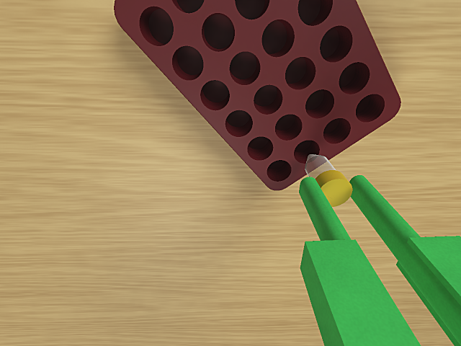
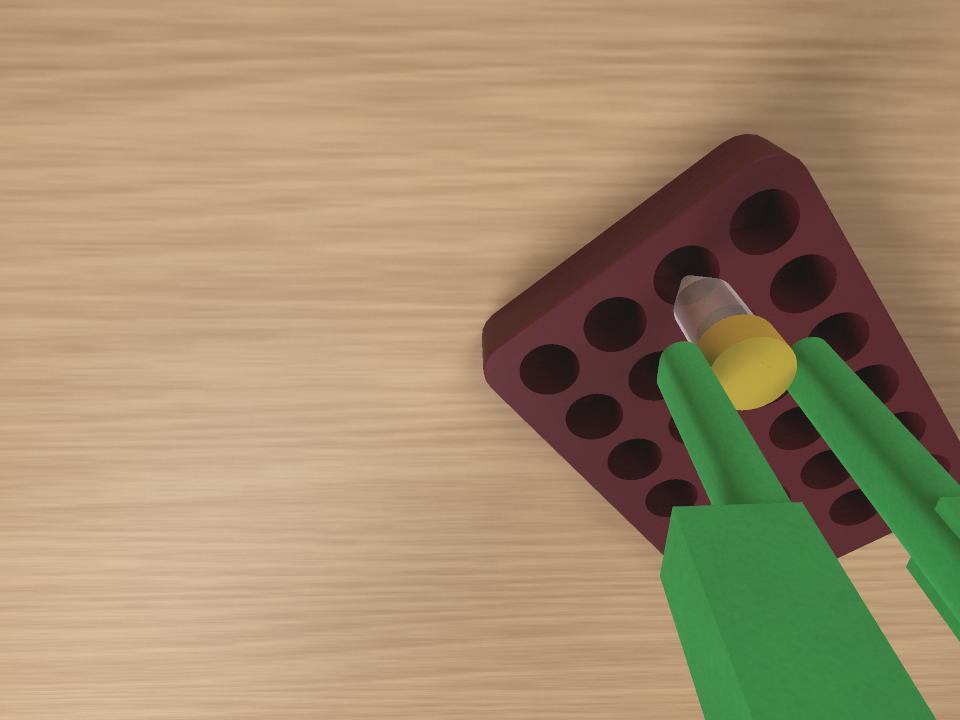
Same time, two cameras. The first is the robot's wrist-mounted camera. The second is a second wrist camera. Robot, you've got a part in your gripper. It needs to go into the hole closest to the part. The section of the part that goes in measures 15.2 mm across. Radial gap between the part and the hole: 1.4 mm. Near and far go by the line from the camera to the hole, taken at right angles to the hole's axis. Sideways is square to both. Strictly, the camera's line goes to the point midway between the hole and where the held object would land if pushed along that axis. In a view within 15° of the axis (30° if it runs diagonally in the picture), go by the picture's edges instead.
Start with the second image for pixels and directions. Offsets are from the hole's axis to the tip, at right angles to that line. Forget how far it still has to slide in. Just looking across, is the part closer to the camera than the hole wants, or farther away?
closer

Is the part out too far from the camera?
No

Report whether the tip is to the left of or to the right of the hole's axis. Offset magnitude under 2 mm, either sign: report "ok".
ok

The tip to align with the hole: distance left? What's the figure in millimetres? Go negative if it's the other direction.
0
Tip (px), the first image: (310, 156)
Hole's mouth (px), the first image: (306, 152)
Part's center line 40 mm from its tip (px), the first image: (332, 189)
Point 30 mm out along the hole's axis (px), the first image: (320, 173)
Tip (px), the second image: (688, 281)
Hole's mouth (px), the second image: (686, 276)
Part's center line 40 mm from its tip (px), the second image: (744, 363)
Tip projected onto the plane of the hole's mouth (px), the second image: (682, 273)
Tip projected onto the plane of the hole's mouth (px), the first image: (308, 153)

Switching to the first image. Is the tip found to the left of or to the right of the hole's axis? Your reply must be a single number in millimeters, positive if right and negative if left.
0
